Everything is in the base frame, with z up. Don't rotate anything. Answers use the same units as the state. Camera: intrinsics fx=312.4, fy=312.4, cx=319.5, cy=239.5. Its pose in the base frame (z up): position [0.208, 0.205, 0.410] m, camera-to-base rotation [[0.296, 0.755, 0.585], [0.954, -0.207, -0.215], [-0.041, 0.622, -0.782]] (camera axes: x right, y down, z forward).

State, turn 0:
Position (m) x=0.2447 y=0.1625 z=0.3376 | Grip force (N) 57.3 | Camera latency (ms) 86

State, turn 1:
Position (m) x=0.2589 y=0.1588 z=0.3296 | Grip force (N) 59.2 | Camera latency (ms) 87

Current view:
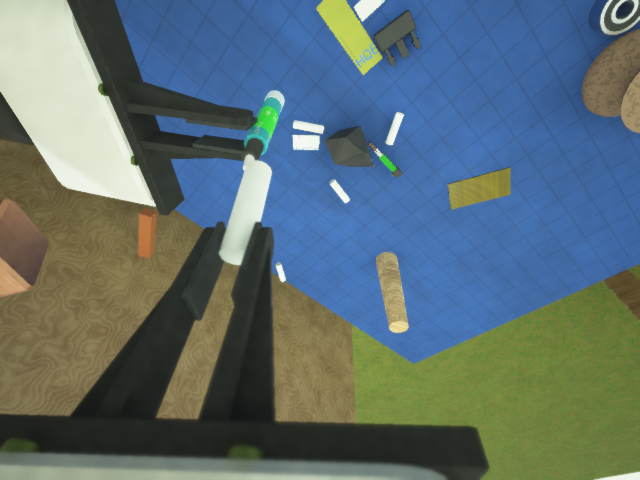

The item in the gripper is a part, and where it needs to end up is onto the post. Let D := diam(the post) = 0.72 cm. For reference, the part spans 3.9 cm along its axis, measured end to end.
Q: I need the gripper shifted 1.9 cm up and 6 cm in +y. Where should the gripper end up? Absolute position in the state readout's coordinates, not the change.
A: x=0.2589 y=0.2188 z=0.3486
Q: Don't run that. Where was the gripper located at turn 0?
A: x=0.2447 y=0.1625 z=0.3376
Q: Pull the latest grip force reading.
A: 59.2 N
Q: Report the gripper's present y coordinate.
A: 0.1588
